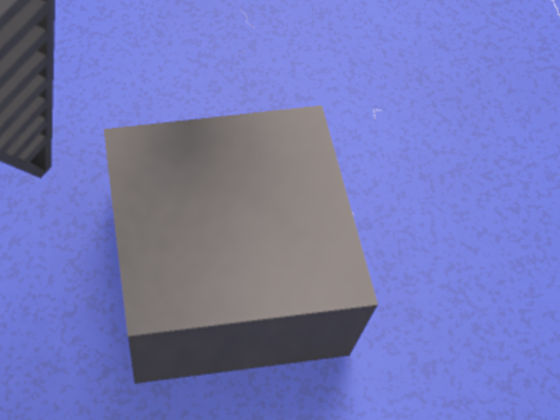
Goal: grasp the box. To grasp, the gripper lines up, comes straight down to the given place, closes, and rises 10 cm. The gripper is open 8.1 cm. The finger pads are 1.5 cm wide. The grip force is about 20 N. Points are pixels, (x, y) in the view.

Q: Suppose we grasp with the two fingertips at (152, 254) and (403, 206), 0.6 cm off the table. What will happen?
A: A finger hits the box on the way in.
